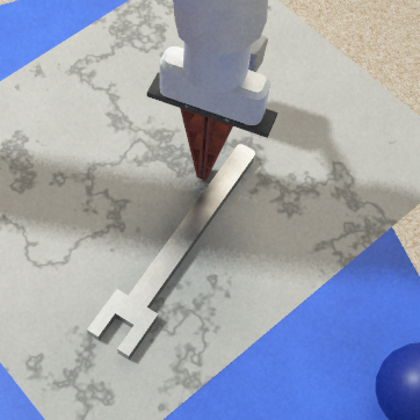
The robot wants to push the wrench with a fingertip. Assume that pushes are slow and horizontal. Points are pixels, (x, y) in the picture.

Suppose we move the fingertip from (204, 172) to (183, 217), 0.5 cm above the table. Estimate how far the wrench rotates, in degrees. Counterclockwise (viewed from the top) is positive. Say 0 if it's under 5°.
0
